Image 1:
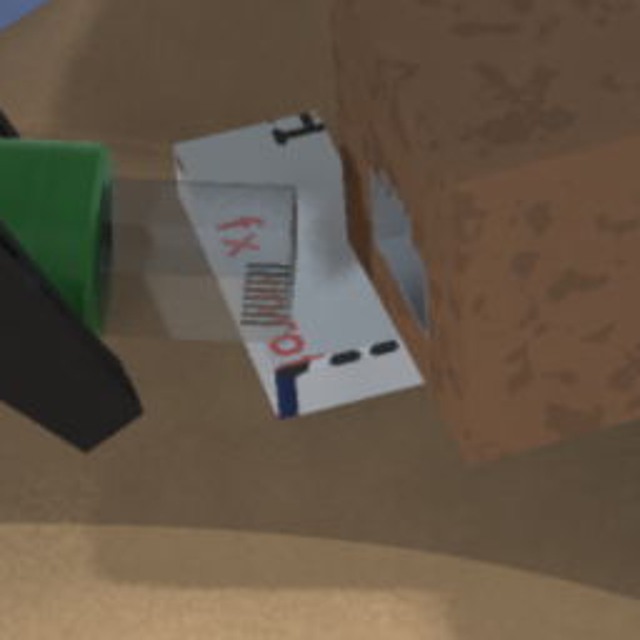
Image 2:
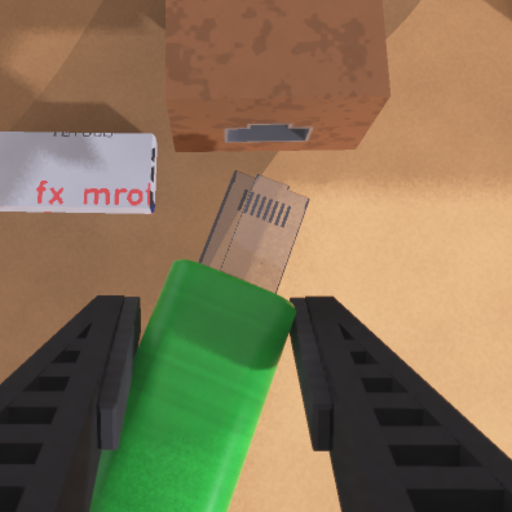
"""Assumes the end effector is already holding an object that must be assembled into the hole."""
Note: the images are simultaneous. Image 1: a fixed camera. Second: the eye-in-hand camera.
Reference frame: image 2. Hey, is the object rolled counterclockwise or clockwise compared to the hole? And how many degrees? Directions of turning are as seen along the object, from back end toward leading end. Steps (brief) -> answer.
Across its leading end, its midline runs from (234, 175) to (307, 203)
Matched to the hole, that would run from (234, 175) to (307, 203)
So it's rolled about 0°
=> 0°
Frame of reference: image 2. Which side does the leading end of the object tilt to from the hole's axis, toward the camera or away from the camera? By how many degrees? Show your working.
If it were straight, the object would be seen about 79° from end-on
It's seen about 74° from end-on
Its back end leans 79 - 74 = 5° toward the camera, so its leading end points away from the camera
=> Away, 5°
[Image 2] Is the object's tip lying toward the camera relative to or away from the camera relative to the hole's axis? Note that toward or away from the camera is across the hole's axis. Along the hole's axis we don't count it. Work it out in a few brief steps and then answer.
Image 2: leading end at (270, 189), hole at (267, 134)
Image 1: leading end at (293, 264), hole at (399, 253)
Let g be the gap along the axis, d the offset away from image 2's camera, and s the offset to the right in image 2
s ≈ 0.2 mm
In image 2 it looks 8.1 mm out along the axis: 0.96 g + 0.26 d = 8.1
In image 1 it looks -1.4 mm across the axis (down is positive): 0.79 d + 0.61 s = -1.4
Solving: g = 9.0 mm, d = -1.9 mm
=> Toward
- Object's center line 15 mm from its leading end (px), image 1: (104, 256)
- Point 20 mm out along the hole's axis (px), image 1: (161, 317)
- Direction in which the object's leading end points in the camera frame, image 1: [1.00, 0.04, 0.00]
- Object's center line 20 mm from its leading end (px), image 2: (222, 318)
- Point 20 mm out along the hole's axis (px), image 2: (272, 266)
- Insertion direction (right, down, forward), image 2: [-0.01, -0.95, 0.32]
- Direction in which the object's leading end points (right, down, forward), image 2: [0.37, -0.86, 0.35]
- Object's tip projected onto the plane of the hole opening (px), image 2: (268, 131)
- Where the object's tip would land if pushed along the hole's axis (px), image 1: (398, 235)
